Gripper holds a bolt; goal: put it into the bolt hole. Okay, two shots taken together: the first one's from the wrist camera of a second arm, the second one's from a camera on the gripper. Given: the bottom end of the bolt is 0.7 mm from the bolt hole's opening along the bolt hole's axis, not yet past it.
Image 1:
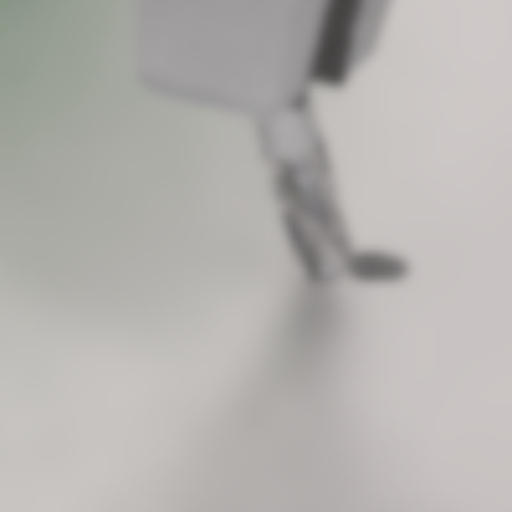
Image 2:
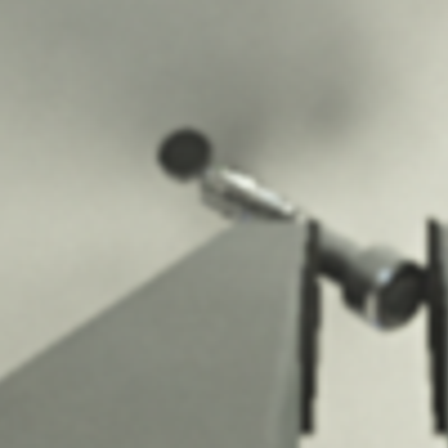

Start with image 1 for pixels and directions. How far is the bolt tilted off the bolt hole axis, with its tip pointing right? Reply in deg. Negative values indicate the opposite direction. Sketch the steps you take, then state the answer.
Tip at (325, 261)
10 mm back along its center line: (287, 125)
If it were straight, that would be at (337, 72)
The difference has a component of 45.7 px left
At about 21.13 px/mm, that's 45.7 / 21.13 = 2.2 mm
Its tail end leans asin(2.2 / 10) = 13° that way, so its tip points right
Answer: 13
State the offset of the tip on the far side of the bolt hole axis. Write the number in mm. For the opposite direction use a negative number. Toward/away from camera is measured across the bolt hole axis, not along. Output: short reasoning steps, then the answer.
Image 1: tip at (325, 261), bolt hole at (373, 266)
Image 2: tip at (217, 186), bolt hole at (185, 155)
Let g be the gap along the axis, d the offset away from image 1's camera, and s the offset to the right in image 1
s ≈ -2.4 mm
In image 1 it looks 0.1 mm out along the axis: 0.91 g + 0.42 d = 0.1
In image 2 it looks 1.2 mm across the axis (right is positive): -1.0 d + 0.06 s = 1.2
Solving: g = 0.7 mm, d = -1.3 mm
Answer: -1.3
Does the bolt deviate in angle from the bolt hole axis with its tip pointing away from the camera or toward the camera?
Away
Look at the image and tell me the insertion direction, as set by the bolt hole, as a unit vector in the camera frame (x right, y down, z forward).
[-0.07, 0.92, 0.39]
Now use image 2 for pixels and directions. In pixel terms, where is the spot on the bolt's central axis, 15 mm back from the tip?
(365, 276)
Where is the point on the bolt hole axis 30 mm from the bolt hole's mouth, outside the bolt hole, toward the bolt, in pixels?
(259, 343)
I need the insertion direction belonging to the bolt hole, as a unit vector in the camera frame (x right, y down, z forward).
[-0.19, -0.25, 0.95]
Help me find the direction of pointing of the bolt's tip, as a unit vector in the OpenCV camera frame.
[-0.62, -0.29, 0.73]
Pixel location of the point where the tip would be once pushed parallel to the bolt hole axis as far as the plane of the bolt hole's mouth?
(215, 182)
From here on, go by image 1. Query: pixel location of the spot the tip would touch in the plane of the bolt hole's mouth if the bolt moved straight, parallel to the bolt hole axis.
(324, 275)
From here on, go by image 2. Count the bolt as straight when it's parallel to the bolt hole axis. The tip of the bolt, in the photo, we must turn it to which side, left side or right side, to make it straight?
right
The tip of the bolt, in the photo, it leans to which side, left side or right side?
left
